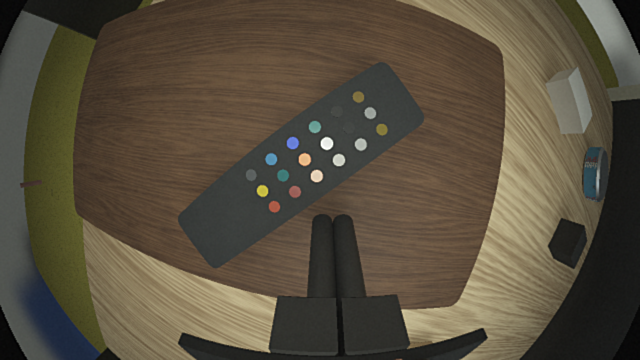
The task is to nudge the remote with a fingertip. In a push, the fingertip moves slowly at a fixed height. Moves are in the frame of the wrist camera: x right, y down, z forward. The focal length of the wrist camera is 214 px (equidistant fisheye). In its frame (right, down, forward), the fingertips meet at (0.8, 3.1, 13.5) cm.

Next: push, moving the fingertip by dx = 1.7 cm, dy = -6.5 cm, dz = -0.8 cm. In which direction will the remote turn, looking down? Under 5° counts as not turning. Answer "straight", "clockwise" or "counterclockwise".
counterclockwise
